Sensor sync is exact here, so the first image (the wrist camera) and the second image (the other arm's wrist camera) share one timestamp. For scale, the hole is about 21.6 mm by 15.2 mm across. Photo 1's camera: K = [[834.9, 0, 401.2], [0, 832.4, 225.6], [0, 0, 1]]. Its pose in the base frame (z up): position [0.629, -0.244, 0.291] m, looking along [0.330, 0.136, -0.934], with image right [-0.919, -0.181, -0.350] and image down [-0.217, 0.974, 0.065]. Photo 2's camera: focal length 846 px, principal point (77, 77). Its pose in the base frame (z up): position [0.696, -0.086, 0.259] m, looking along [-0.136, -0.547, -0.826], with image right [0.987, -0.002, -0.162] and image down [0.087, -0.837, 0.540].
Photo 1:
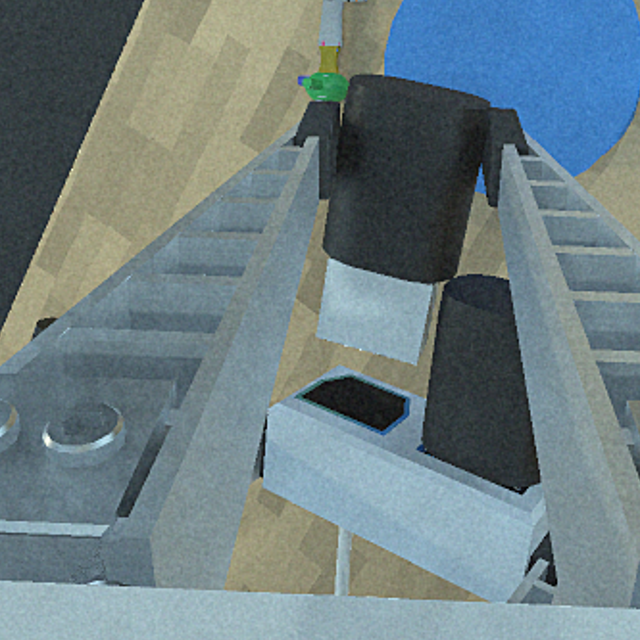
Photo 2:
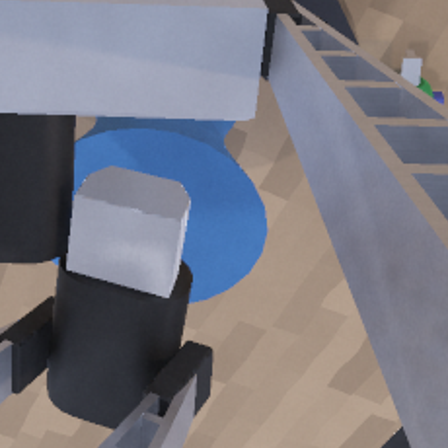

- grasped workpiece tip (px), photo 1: (375, 336)
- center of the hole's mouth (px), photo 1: (359, 400)
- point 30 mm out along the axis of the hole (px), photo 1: (372, 277)
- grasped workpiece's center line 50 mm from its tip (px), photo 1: (418, 104)
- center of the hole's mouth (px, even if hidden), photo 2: (167, 90)
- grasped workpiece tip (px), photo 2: (136, 189)
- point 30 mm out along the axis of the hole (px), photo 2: (157, 222)
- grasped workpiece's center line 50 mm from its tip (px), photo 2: (108, 385)
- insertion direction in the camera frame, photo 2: [0.03, -0.92, -0.38]
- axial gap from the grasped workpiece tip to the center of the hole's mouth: 20 mm
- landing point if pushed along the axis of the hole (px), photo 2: (142, 99)
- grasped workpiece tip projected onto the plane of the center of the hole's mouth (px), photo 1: (366, 417)

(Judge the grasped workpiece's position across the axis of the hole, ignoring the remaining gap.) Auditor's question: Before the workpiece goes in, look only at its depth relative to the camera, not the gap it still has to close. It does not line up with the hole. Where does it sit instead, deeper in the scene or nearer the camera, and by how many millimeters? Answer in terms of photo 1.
Nearer the camera, 7 mm

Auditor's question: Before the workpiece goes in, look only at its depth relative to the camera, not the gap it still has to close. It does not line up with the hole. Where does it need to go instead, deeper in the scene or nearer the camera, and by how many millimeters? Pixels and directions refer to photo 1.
Deeper in the scene, 7 mm

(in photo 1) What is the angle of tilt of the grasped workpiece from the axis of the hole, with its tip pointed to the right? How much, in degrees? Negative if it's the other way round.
-4

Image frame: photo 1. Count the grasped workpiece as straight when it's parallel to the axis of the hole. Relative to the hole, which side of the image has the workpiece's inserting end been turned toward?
Left

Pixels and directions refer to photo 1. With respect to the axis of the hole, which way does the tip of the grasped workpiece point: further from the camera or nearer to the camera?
further

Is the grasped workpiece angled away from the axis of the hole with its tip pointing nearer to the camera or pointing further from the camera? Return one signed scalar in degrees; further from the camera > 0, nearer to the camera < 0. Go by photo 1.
2

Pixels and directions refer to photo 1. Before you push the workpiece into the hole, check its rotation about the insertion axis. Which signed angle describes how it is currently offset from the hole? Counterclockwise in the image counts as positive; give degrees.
+17°

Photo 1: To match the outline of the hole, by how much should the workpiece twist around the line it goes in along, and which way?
Clockwise, 17°.
